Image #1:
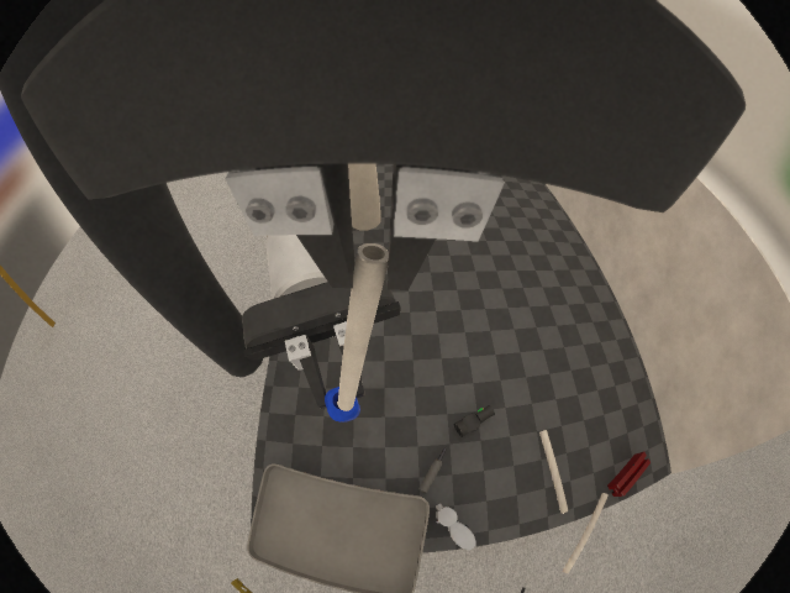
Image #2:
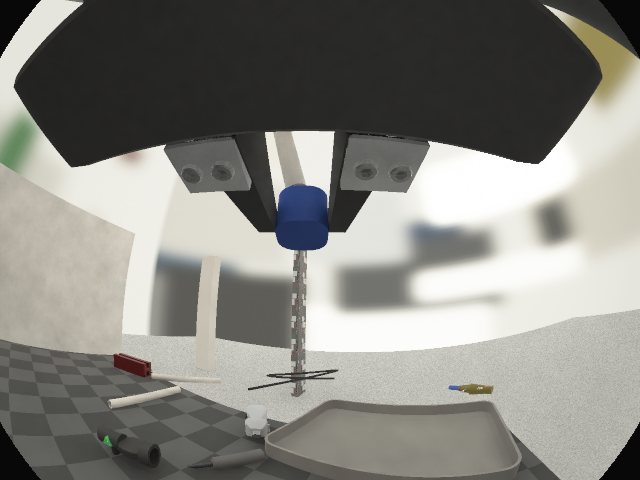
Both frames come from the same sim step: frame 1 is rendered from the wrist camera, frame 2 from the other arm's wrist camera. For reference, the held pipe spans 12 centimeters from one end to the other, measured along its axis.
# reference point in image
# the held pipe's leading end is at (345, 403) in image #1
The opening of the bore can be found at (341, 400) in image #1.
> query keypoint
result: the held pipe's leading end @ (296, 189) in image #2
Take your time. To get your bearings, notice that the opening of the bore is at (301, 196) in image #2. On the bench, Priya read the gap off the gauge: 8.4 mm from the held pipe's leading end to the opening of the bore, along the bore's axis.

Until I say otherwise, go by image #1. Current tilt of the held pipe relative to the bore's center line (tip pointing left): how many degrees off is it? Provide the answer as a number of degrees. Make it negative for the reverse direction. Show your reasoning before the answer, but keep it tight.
Tip at (345, 403)
50 mm back along its center line: (352, 366)
If it were straight, that would be at (333, 394)
The difference has a component of 16.5 px right
At about 2.06 px/mm, that's 16.5 / 2.06 = 8.0 mm
Its tail end leans asin(8.0 / 50) = 9° that way, so its tip points left
Answer: 9
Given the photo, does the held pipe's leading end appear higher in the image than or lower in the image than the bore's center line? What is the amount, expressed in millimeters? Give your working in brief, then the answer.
Tip at (345, 403), bore at (341, 400)
Gap along the axis ≈ 8.4 mm
Pushed straight in, it lands at (347, 404)
Its miss has a component of 4.1 px down in the image
Scale that way ≈ 1.46 px/mm
Offset = 4.1 / 1.46 = 2.8 mm
Answer: lower, 2.8 mm
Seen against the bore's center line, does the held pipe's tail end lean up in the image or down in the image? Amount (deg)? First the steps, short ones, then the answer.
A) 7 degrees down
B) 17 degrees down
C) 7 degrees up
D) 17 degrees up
Tip at (345, 403)
50 mm back along its center line: (352, 366)
If it were straight, that would be at (333, 394)
The difference has a component of 29.3 px up in the image
At about 2.03 px/mm, that's 29.3 / 2.03 = 14.4 mm
Its tail end leans asin(14.4 / 50) = 17° that way, so its tip points down in the image
Answer: D
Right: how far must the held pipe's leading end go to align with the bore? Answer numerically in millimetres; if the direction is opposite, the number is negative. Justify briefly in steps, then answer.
Tip at (345, 403), bore at (341, 400)
Gap along the axis ≈ 8.4 mm
Pushed straight in, it lands at (347, 404)
Its miss has a component of 6.0 px right
Scale that way ≈ 1.48 px/mm
Offset = 6.0 / 1.48 = 4.1 mm
Answer: -4.1
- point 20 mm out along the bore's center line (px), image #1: (337, 397)
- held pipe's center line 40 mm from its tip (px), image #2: (282, 132)
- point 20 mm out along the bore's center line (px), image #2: (302, 167)
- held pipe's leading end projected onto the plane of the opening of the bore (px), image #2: (295, 202)
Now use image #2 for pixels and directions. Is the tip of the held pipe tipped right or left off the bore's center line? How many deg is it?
right, 16 degrees
